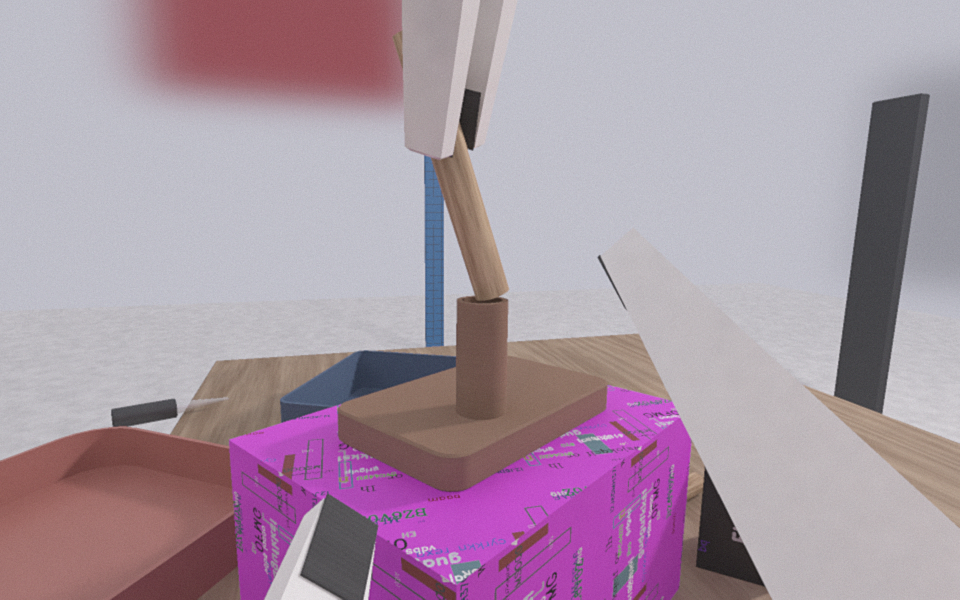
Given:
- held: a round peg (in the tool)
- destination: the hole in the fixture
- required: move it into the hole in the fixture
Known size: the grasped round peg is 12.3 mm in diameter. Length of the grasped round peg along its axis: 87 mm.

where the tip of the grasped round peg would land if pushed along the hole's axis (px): [492, 299]
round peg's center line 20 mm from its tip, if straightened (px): [493, 236]
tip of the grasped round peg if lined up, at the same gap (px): [482, 293]
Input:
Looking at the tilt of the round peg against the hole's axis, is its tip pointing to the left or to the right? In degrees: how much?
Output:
17° right
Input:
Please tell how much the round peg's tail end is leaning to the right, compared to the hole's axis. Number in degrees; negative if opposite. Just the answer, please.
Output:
-17
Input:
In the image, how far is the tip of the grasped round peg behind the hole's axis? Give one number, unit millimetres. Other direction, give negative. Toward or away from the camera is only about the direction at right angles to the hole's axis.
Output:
1
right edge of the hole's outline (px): [502, 300]
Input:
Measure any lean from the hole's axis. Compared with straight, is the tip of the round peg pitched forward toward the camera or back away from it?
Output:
The tip is pitched back away from the camera.
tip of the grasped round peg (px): [492, 293]
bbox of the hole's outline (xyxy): [462, 296, 502, 303]
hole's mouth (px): [482, 299]
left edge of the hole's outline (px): [462, 299]
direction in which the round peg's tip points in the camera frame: [0.29, 0.92, 0.27]
